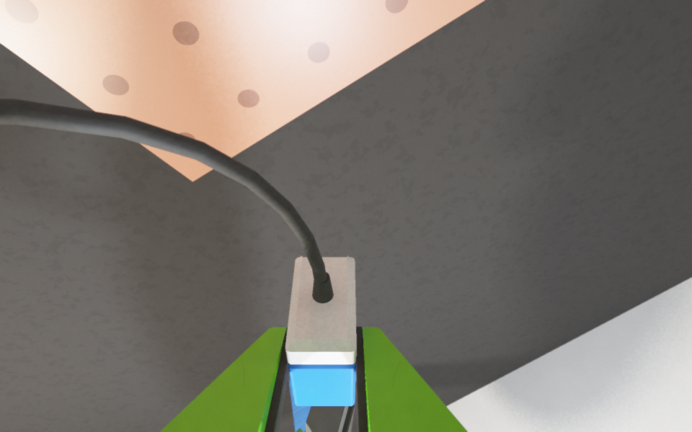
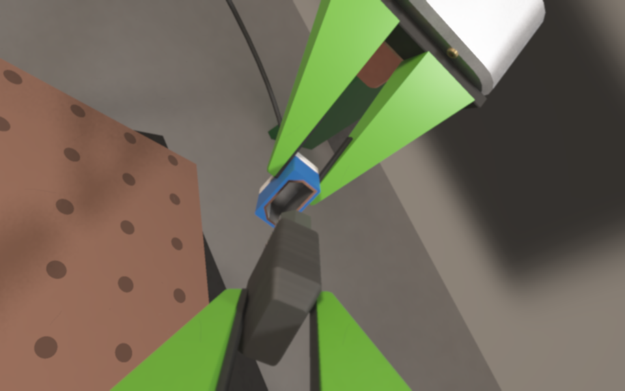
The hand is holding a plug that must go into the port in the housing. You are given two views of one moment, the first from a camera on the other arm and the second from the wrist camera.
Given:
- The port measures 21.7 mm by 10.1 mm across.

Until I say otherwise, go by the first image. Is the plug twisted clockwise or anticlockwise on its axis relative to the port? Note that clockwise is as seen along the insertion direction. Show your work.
Across its tip, its midline runs from x=313, y=398 to x=344, y=407
Matched to the port, that would run from x=312, y=402 to x=345, y=403
So it's rolled about 15° anticlockwise
=> anticlockwise
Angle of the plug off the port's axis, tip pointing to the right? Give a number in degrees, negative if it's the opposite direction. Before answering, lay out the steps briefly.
Tip at x=329, y=402
10 mm back along its center line: x=327, y=418
If it were straight, that would be at x=329, y=417
The difference has a component of 2.1 px to the left
At about 3.17 px/mm, that's 2.1 / 3.17 = 0.7 mm
Its tail end leans asin(0.7 / 10) = 4° that way, so its tip points to the right
=> 4
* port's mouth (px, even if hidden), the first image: x=326, y=356
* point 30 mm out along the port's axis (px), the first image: x=329, y=408
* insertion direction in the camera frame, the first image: [0.00, -0.74, -0.67]
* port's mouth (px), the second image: x=287, y=202
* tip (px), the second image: x=285, y=235
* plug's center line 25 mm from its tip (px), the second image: x=280, y=273
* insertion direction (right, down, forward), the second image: [-0.03, -0.43, 0.90]
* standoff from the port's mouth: 26.3 mm
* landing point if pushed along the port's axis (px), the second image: x=287, y=202
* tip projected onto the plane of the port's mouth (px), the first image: x=326, y=356
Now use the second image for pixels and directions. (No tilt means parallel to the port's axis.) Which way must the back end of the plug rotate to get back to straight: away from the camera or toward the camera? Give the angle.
Away from the camera, 4°
